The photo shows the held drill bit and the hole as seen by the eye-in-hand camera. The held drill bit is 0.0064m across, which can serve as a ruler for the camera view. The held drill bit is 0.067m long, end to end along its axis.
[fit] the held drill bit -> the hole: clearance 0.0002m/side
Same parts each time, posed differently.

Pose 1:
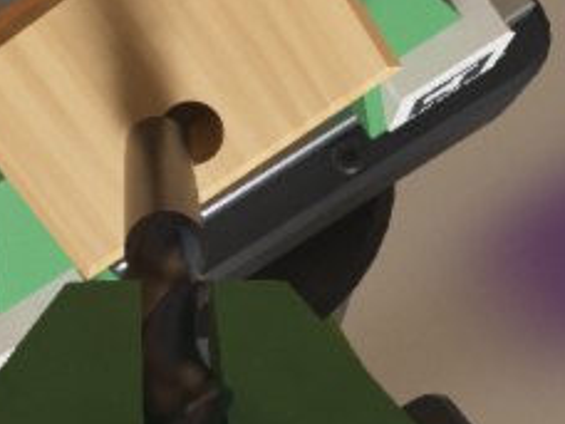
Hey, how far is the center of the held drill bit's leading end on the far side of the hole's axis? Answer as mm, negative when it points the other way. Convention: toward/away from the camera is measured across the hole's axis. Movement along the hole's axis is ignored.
+0.2

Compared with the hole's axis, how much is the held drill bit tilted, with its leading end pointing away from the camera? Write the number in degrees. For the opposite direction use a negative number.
0

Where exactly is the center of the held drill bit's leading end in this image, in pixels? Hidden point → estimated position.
(156,146)

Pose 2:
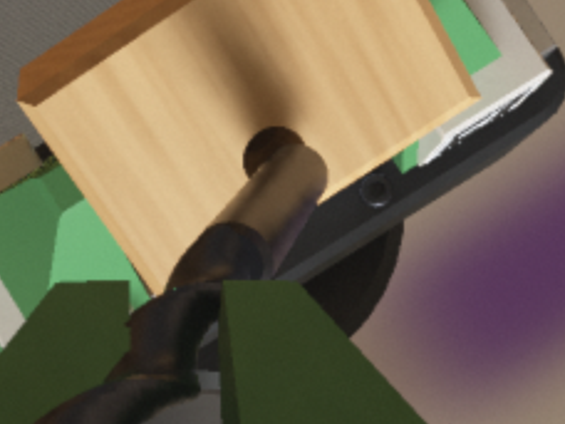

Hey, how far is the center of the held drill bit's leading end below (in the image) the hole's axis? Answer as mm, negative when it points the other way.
+0.7

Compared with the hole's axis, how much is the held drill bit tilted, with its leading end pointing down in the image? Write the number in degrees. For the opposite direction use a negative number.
+1

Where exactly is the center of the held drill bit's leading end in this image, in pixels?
(297,174)

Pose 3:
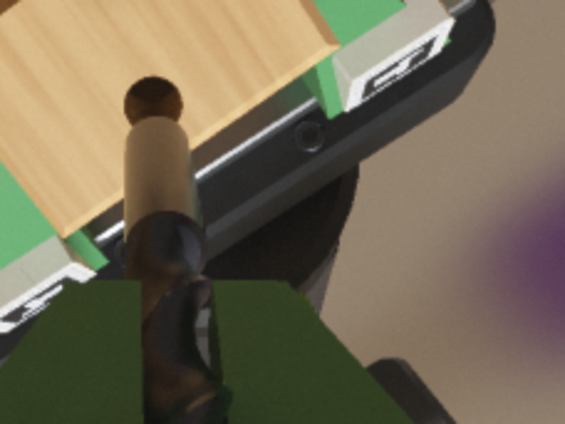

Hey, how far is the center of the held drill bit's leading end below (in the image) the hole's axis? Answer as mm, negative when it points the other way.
0.0

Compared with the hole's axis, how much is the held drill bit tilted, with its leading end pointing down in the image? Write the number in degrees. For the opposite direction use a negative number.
0

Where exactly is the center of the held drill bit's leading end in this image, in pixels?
(156,146)

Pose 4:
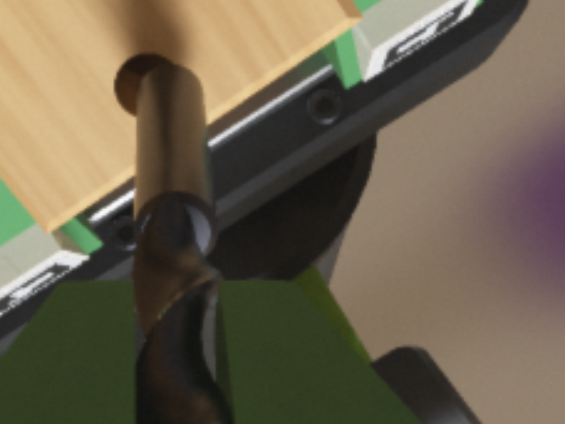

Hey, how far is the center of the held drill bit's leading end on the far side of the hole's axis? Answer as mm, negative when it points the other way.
+0.1

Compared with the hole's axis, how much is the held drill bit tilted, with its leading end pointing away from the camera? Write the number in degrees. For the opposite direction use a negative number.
-4

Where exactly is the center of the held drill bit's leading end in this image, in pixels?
(170,93)
